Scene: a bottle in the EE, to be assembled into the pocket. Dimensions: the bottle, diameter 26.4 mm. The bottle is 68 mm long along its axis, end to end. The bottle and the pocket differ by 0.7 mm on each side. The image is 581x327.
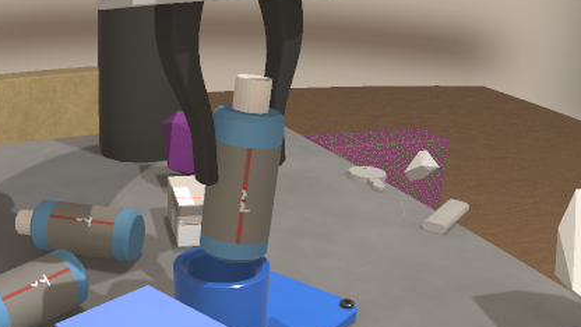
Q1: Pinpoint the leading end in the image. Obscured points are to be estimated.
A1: [232, 251]
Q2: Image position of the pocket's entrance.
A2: [221, 264]
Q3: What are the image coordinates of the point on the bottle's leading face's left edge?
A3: [204, 248]
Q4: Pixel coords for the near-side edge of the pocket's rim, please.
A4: [221, 280]
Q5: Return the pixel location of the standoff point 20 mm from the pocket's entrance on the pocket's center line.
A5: [223, 216]
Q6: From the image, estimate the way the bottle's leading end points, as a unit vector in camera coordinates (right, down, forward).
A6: [-0.14, 0.91, 0.39]
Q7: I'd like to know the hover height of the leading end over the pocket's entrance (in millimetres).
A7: 4.0
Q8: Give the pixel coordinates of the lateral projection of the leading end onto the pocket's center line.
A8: [222, 254]
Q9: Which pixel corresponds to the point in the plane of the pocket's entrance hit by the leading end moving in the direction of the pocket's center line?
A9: [232, 260]
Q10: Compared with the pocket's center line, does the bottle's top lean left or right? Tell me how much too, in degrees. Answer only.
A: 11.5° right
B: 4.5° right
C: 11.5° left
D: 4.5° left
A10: B
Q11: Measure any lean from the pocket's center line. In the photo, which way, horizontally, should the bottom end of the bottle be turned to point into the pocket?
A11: Right
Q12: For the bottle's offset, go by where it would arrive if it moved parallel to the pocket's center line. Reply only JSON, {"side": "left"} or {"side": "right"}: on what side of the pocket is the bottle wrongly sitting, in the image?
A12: {"side": "right"}
